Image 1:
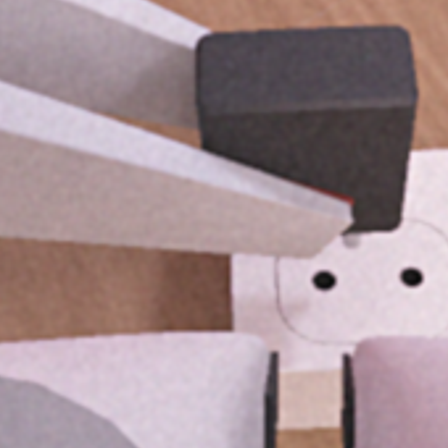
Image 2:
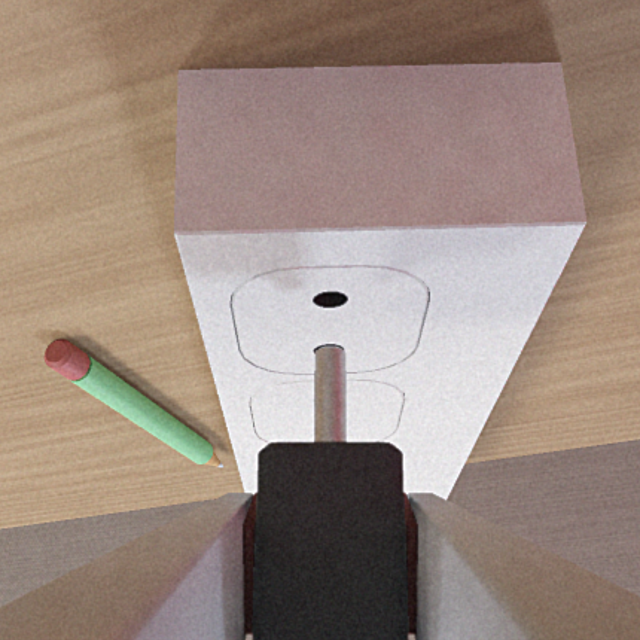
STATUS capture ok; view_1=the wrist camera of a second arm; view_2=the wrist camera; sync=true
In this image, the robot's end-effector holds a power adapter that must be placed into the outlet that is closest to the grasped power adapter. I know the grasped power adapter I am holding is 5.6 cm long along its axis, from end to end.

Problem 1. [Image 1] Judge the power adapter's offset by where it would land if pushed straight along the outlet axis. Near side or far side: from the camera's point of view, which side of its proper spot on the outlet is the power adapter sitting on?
Near side

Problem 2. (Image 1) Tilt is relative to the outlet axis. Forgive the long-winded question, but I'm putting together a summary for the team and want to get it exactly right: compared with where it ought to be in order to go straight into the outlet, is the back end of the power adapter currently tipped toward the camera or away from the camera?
Toward

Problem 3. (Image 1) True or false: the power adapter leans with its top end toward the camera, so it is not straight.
True

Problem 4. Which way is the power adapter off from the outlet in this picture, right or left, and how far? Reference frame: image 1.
Left, 13.5 mm

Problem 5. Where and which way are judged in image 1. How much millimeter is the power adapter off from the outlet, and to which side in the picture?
13.5 mm to the left
